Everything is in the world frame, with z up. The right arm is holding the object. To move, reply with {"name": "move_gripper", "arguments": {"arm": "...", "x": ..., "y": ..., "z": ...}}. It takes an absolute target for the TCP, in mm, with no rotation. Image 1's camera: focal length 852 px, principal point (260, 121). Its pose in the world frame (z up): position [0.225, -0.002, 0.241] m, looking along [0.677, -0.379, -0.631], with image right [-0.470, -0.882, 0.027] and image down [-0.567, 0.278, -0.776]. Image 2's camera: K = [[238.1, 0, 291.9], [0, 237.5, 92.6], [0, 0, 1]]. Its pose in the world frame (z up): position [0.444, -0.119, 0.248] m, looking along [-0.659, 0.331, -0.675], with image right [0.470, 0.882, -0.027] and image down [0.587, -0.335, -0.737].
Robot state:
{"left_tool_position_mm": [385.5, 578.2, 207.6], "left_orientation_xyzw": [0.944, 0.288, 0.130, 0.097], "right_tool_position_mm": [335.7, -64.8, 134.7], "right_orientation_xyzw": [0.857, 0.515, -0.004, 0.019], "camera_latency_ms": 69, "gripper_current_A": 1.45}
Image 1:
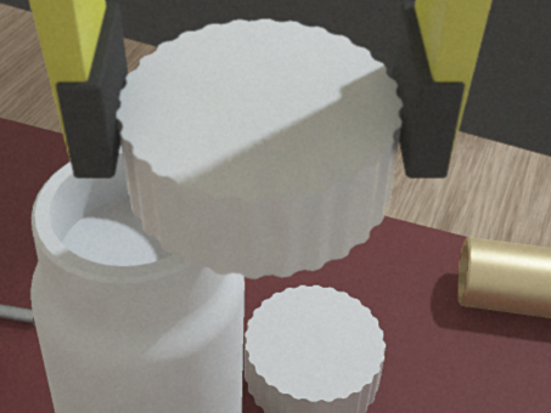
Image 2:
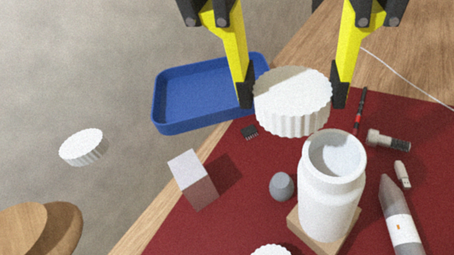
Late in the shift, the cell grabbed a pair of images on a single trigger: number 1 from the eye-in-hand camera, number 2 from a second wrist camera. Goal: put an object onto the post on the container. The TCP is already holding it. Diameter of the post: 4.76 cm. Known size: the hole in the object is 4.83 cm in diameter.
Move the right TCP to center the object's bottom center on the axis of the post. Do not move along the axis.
{"name": "move_gripper", "arguments": {"arm": "right", "x": 366.8, "y": -47.0, "z": 134.7}}
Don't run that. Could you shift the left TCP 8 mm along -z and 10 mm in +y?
{"name": "move_gripper", "arguments": {"arm": "left", "x": 385.5, "y": 588.2, "z": 199.6}}
